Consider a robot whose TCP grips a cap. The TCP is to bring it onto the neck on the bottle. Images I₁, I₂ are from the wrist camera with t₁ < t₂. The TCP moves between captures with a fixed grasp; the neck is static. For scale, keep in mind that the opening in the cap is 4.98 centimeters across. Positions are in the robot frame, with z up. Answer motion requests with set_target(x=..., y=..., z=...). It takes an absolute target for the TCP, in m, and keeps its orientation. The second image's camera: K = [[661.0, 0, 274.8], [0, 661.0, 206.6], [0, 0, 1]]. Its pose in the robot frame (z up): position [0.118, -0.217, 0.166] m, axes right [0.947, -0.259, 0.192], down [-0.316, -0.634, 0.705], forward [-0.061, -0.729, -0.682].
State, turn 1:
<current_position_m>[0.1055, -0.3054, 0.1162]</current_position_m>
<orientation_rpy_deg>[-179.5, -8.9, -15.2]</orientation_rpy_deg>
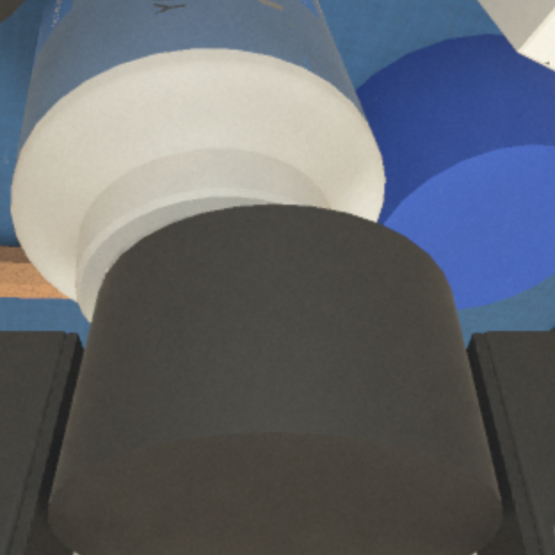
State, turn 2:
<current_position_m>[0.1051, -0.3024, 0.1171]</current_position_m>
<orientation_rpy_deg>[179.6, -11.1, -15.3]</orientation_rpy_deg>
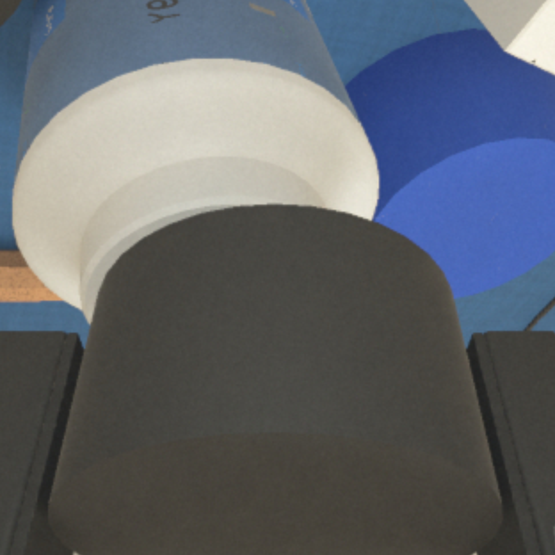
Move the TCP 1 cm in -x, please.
set_target(x=0.0951, y=-0.3024, z=0.1171)
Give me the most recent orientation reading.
[179.6, -11.1, -15.3]
